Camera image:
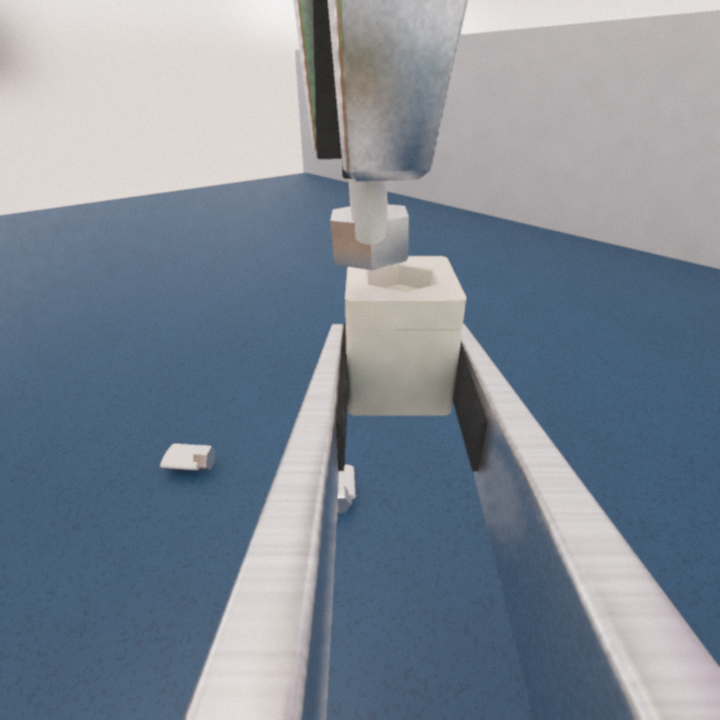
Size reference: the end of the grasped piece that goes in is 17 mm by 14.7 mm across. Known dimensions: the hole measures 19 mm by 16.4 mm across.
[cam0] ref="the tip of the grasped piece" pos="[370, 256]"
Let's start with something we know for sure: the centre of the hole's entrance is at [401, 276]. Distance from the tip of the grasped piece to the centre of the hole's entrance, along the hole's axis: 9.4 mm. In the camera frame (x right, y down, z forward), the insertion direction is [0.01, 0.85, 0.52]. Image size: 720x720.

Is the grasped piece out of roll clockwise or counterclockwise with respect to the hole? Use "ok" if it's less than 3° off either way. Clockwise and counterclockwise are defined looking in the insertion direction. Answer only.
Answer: ok
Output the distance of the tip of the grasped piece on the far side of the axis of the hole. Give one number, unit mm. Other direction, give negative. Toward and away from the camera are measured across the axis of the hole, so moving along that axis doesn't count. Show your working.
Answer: Tip at [370, 256], hole at [401, 276]
Gap along the axis ≈ 9.4 mm
Pushed straight in, it lands at [370, 298]
Its miss has a component of 23.0 px toward the camera
Scale that way ≈ 1.67 px/mm
Offset = 23.0 / 1.67 = 13.8 mm
Answer: -13.8
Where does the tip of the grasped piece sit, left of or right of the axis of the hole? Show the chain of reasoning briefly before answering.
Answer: Tip at [370, 256], hole at [401, 276]
Gap along the axis ≈ 9.4 mm
Pushed straight in, it lands at [370, 298]
Its miss has a component of 30.0 px left
Scale that way ≈ 4.32 px/mm
Offset = 30.0 / 4.32 = 6.9 mm
Answer: left
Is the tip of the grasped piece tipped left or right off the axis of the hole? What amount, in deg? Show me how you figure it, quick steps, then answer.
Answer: Tip at [370, 256]
10 mm back along its center line: [368, 207]
If it were straight, that would be at [371, 207]
The difference has a component of 2.3 px left
At about 5.1 px/mm, that's 2.3 / 5.1 = 0.5 mm
Its back end leans asin(0.5 / 10) = 3° that way, so its tip points right
Answer: right, 3°
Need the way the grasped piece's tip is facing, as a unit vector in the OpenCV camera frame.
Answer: [0.05, 0.85, 0.52]
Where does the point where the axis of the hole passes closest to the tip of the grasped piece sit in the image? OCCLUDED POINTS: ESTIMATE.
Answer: [403, 237]
